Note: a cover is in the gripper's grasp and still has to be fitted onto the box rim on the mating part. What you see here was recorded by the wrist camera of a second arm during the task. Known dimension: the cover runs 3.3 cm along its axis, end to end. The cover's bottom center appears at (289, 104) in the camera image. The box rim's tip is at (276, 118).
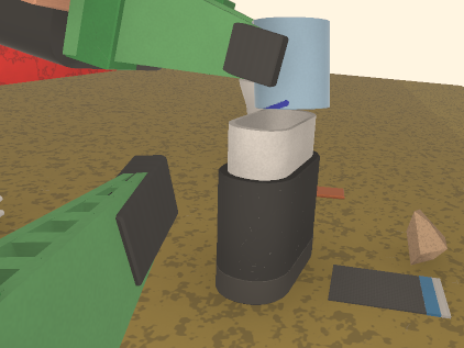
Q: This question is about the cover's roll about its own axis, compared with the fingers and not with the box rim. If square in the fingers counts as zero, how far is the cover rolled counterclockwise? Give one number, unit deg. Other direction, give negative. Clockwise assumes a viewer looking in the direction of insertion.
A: +17
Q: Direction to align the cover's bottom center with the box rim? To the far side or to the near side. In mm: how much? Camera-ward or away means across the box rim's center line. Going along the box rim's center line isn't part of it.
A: Unclear from this view: probably between 12.0 mm to the near side and 1.0 mm to the near side. A closer look or another angle would help.
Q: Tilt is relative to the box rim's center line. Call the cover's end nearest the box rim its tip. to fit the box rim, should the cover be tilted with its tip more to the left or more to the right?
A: left
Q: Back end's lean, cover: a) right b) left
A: b
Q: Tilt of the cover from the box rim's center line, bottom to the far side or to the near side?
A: near side
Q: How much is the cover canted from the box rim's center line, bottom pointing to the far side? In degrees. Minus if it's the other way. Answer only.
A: -6
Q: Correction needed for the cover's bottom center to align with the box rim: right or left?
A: left
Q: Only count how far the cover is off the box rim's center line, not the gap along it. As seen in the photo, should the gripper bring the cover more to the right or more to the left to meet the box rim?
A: It should bring it more to the left.
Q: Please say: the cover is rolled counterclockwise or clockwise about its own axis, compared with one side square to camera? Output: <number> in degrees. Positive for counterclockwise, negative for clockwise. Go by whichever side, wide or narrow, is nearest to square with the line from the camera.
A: +4
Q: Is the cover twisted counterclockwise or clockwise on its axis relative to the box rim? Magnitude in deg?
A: counterclockwise, 23°
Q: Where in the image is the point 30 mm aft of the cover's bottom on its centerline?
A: (288, 33)
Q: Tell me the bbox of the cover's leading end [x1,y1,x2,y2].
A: [254, 101, 329, 109]
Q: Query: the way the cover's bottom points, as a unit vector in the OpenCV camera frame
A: [0.00, 0.98, 0.20]
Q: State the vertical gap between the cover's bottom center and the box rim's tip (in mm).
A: 5.2 mm
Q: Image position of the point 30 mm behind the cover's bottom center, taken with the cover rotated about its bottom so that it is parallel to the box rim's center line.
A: (294, 33)
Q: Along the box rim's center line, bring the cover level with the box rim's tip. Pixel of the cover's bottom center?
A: (289, 116)
